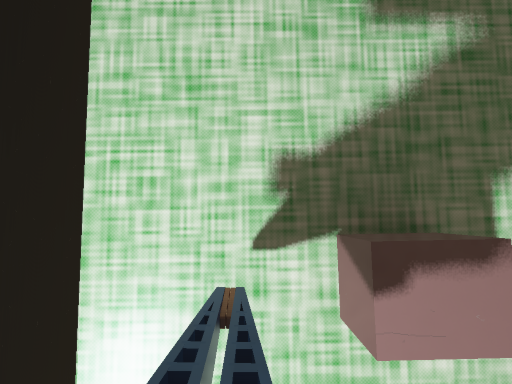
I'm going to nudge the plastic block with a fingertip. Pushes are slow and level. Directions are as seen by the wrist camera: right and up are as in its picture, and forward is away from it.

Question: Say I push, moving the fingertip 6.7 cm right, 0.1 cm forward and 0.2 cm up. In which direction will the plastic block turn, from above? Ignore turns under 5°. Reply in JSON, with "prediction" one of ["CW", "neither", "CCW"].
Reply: {"prediction": "neither"}

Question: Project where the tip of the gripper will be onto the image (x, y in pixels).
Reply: (380, 288)

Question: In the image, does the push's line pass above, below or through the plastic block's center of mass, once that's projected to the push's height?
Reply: Through it
